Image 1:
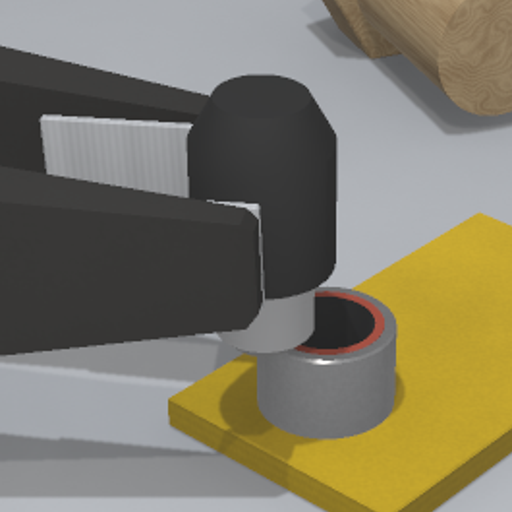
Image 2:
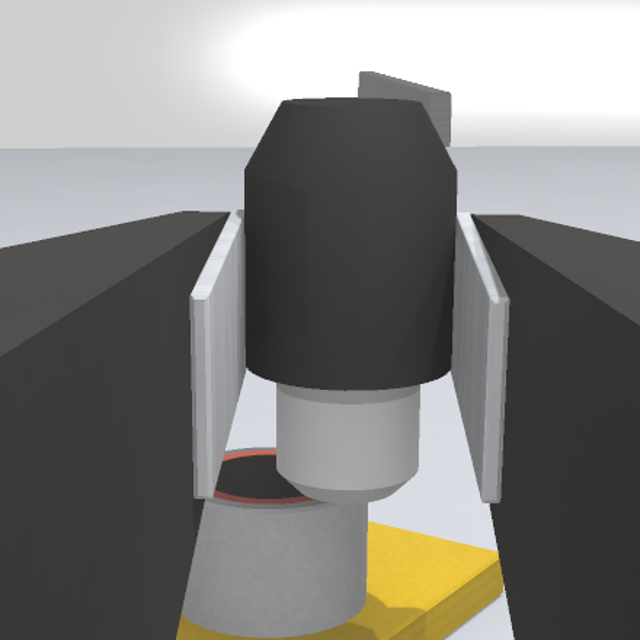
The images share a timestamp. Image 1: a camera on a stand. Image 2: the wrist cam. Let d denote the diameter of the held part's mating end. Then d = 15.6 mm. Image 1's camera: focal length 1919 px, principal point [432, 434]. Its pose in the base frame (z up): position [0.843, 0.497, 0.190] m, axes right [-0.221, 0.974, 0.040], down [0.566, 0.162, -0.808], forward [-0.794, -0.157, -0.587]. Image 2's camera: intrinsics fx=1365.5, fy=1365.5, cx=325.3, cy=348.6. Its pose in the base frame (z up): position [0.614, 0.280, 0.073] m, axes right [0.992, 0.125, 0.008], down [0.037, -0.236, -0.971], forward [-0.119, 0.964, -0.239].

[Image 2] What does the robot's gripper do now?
Move the held part 8.7 mm to the left and 8.7 mm further from the camera. Then push it straight in.
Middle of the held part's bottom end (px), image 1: [264, 337]
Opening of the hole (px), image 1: [326, 322]
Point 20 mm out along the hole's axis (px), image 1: [327, 213]
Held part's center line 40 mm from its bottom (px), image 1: [261, 106]
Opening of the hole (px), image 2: [270, 475]
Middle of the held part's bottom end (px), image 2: [347, 486]
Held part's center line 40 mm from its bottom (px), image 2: [351, 119]
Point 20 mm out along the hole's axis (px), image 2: [270, 308]
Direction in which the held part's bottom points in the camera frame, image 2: [-0.01, 0.97, 0.24]
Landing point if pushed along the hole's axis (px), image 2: [346, 502]
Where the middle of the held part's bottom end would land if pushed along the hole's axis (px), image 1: [264, 347]
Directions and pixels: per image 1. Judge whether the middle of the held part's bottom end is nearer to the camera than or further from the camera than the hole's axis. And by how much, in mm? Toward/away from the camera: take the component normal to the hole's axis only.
Nearer, 7.3 mm
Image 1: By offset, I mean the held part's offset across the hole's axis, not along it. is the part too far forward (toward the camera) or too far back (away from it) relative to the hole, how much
too far forward, 7.3 mm
